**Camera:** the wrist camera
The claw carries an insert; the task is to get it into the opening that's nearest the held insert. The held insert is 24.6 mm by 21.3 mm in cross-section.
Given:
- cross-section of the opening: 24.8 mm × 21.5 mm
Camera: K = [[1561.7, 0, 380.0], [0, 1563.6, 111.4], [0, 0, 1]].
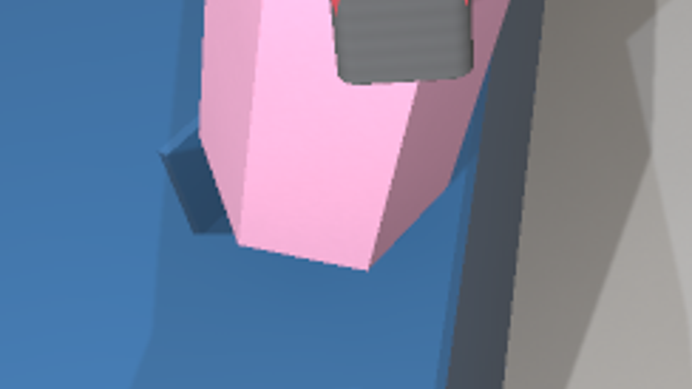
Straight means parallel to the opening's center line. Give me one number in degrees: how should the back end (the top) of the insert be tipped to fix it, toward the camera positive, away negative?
-18°
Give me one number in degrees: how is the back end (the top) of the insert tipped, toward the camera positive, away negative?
+18°
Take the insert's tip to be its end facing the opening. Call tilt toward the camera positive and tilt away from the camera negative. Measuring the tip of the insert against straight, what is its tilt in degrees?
-18°
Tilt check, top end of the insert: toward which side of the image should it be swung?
Left
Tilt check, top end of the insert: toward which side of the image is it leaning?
Right
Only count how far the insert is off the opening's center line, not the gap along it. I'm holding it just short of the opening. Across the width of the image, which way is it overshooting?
To the right.
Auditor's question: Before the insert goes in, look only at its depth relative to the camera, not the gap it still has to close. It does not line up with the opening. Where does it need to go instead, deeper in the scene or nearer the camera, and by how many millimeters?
Deeper in the scene, 8.1 mm
